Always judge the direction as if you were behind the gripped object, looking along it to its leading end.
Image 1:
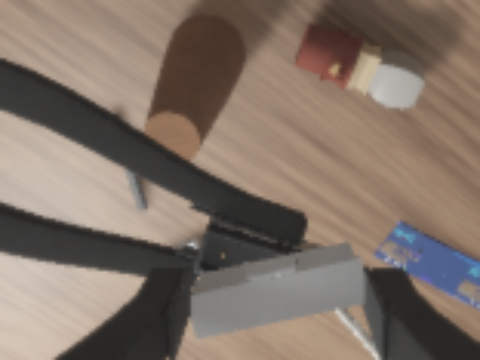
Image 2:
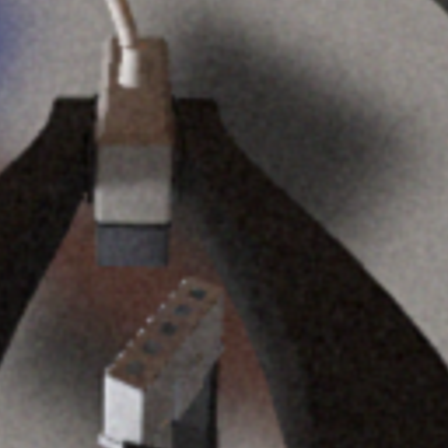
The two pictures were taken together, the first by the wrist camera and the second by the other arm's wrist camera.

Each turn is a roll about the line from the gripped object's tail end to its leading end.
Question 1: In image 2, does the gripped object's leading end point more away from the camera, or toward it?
toward
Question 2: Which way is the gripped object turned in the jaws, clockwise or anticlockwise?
anticlockwise
